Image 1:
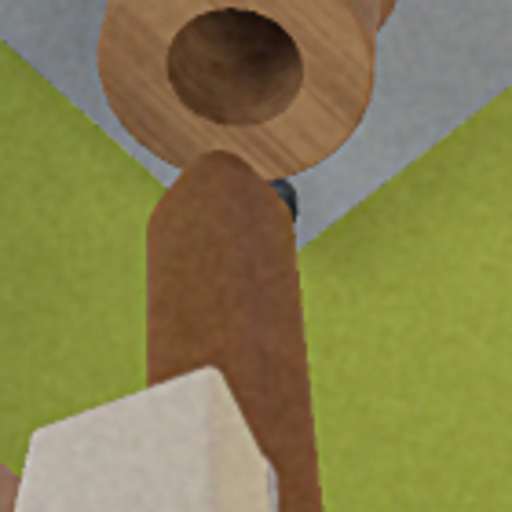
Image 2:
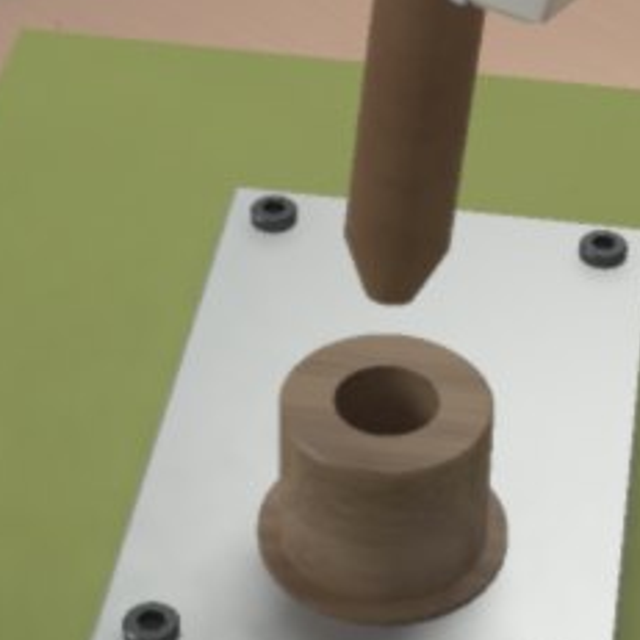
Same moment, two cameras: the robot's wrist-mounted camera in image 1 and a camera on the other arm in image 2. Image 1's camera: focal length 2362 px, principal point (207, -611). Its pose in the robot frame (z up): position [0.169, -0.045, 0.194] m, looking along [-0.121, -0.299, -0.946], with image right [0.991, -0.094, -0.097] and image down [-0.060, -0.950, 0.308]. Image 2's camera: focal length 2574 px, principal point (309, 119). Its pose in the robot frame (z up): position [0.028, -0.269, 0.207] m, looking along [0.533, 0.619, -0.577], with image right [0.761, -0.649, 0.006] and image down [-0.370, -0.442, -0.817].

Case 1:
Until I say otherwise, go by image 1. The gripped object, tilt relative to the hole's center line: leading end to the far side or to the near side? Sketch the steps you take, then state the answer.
Leading end at (217, 181)
10 mm back along its center line: (222, 281)
If it were straight, that would be at (202, 283)
The difference has a component of 4.6 px to the near side
At about 13.56 px/mm, that's 4.6 / 13.56 = 0.3 mm
Its tail end leans asin(0.3 / 10) = 2° that way, so its leading end points to the far side
=> Far side

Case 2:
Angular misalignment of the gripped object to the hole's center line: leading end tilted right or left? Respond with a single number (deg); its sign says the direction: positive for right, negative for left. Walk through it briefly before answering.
Leading end at (217, 181)
10 mm back along its center line: (222, 281)
If it were straight, that would be at (202, 283)
The difference has a component of 20.0 px right
At about 16.39 px/mm, that's 20.0 / 16.39 = 1.2 mm
Its tail end leans asin(1.2 / 10) = 7° that way, so its leading end points left
=> -7
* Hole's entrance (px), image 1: (234, 67)
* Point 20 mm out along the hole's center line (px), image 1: (207, 254)
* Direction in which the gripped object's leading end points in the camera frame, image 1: [-0.03, -0.29, 0.96]
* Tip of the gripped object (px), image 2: (389, 291)
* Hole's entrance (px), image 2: (386, 400)
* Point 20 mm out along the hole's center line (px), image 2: (392, 224)
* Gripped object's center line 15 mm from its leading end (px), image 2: (410, 145)
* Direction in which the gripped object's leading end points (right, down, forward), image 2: [-0.10, 0.86, 0.50]
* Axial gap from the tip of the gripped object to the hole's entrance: 12.7 mm
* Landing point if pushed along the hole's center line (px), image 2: (386, 400)
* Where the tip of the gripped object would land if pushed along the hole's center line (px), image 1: (234, 68)

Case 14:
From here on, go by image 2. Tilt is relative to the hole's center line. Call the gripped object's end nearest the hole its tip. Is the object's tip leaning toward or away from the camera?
It's leaning toward the camera.

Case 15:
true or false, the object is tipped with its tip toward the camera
true
